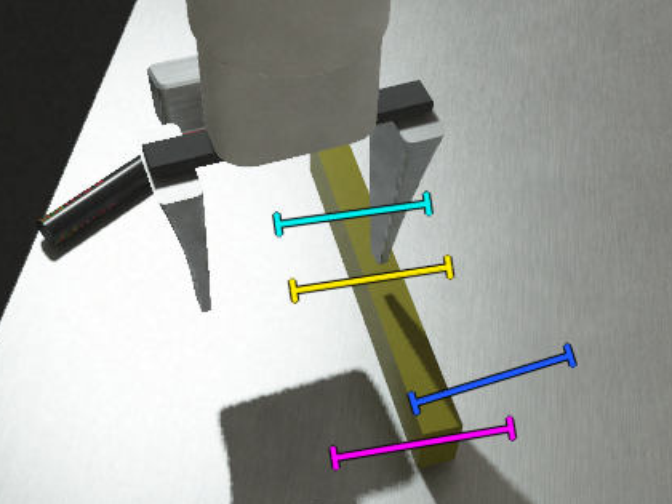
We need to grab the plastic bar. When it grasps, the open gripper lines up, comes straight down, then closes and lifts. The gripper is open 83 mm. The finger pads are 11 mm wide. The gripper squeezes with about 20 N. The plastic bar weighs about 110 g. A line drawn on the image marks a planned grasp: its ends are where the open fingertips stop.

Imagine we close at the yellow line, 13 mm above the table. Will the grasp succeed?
Yes.
